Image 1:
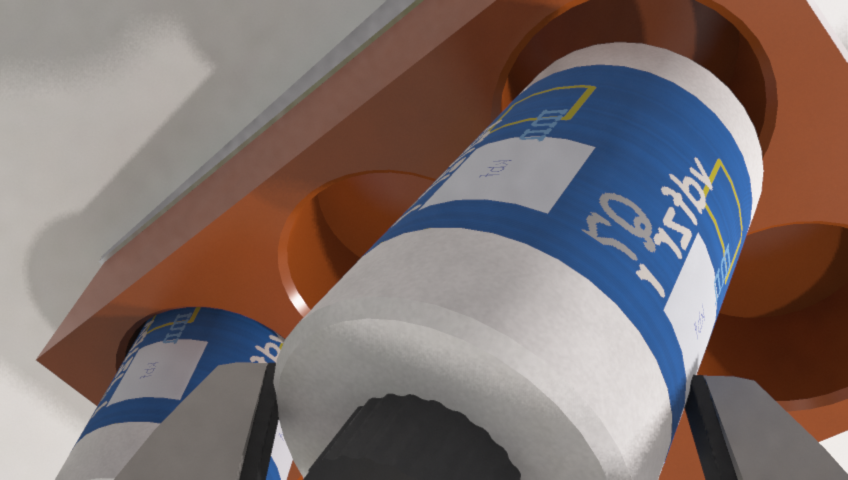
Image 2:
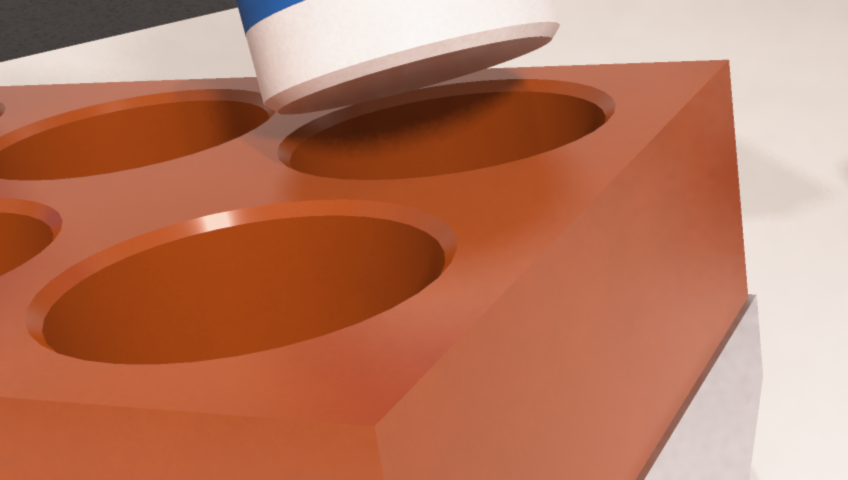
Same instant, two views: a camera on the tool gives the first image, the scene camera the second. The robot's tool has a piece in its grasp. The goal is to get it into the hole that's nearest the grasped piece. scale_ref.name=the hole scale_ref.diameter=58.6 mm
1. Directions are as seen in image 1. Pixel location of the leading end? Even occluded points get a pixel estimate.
(630,161)
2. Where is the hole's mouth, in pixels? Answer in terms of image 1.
(630,121)
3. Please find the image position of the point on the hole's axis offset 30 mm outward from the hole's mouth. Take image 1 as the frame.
(640,191)
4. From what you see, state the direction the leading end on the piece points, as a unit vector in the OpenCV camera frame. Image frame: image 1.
[0.45, -0.50, 0.74]
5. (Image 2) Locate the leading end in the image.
(415,76)
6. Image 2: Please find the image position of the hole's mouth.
(445,124)
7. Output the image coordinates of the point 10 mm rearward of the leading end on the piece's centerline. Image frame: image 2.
(400,23)
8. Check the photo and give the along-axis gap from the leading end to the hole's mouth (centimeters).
1.02
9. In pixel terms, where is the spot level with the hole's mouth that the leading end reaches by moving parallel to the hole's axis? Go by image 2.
(423,130)
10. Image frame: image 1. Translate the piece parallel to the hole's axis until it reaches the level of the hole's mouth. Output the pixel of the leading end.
(627,139)
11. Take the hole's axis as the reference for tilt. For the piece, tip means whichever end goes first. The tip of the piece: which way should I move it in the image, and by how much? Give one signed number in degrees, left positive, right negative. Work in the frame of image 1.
19°
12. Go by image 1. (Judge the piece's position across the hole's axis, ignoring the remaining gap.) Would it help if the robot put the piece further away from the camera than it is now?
No
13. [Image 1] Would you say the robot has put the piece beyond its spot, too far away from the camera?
Yes
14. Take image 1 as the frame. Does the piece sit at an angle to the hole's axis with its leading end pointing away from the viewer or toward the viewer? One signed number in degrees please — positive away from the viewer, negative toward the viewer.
6
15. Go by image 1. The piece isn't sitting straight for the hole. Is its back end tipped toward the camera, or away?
Toward
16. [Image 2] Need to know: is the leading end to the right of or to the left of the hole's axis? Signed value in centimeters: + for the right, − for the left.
-0.42
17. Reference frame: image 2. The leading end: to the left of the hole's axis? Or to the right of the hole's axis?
left
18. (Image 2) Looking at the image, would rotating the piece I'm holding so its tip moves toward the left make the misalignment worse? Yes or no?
No
